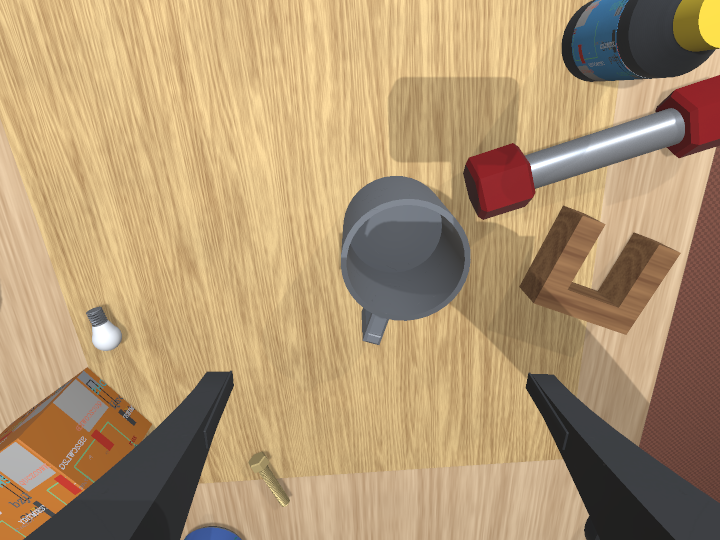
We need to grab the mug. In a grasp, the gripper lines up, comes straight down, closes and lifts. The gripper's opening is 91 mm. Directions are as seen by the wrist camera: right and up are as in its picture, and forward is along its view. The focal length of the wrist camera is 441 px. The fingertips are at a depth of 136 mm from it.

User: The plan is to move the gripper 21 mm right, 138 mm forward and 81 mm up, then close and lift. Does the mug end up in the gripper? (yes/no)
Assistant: no
